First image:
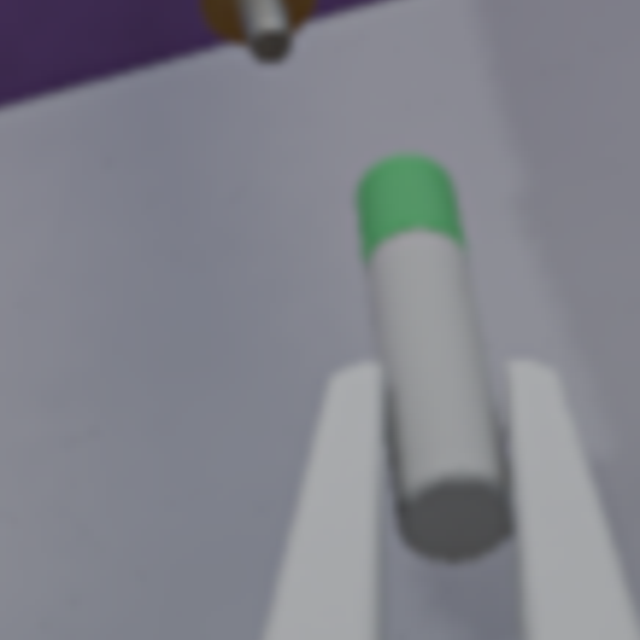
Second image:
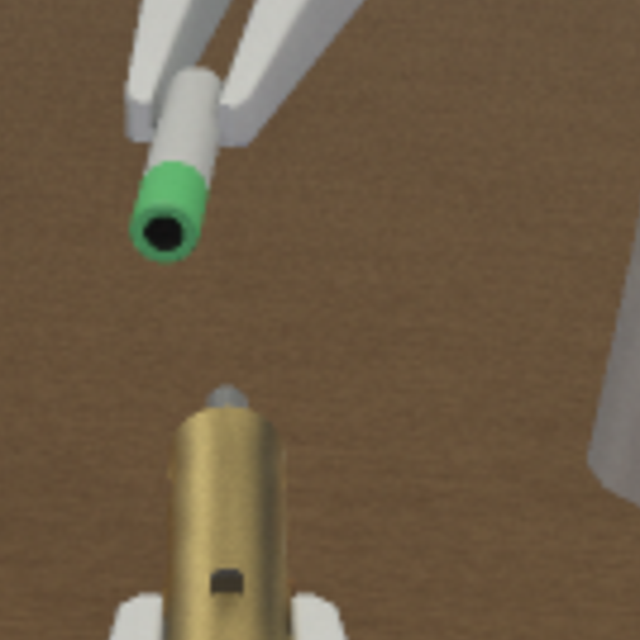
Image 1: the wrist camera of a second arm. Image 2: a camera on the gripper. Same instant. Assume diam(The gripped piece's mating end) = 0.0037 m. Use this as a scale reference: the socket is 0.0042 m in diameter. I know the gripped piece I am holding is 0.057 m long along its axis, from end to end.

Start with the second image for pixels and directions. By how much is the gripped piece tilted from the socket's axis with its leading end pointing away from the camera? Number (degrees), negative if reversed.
1
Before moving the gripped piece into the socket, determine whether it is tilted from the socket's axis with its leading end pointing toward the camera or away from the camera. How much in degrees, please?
away, 1 degree
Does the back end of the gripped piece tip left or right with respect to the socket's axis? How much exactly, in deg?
right, 4 degrees
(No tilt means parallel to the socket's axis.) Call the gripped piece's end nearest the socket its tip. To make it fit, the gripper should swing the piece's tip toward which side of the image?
Right
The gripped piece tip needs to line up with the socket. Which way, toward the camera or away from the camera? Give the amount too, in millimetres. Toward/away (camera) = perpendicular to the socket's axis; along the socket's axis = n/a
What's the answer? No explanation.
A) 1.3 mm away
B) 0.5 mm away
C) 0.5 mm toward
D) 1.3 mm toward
D
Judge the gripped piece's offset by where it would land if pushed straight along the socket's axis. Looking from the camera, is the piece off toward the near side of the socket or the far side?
Far side
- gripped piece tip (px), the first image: (271, 46)
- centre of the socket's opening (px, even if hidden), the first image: (404, 193)
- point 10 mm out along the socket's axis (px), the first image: (393, 124)
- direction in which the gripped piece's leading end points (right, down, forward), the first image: [0.13, 0.48, -0.87]
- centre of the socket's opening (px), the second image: (164, 233)
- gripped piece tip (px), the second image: (227, 403)
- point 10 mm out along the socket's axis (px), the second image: (153, 277)
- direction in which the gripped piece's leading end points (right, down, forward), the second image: [0.05, -0.50, 0.86]
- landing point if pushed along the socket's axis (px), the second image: (248, 261)
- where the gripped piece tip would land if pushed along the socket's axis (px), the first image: (286, 235)
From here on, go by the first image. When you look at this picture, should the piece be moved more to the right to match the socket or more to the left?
right
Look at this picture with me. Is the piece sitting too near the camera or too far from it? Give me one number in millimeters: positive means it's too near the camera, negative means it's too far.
-2.4 mm
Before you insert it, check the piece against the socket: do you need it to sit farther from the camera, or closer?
Closer
